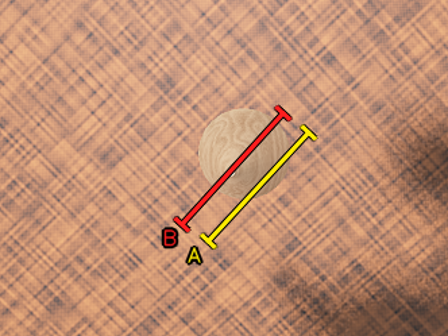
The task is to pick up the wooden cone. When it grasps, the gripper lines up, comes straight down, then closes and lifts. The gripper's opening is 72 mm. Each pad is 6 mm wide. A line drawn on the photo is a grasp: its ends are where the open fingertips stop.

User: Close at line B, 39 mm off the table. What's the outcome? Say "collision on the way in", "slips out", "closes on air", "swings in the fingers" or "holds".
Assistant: holds
